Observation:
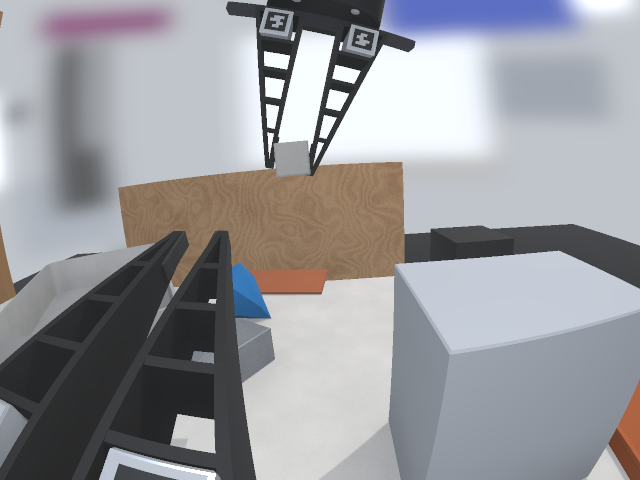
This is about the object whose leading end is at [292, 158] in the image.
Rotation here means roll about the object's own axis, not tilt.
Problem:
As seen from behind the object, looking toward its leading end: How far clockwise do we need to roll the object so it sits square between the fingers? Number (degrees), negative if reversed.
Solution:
-16
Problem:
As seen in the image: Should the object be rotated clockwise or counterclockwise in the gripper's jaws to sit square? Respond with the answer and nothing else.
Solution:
clockwise
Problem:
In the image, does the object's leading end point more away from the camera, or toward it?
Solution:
toward
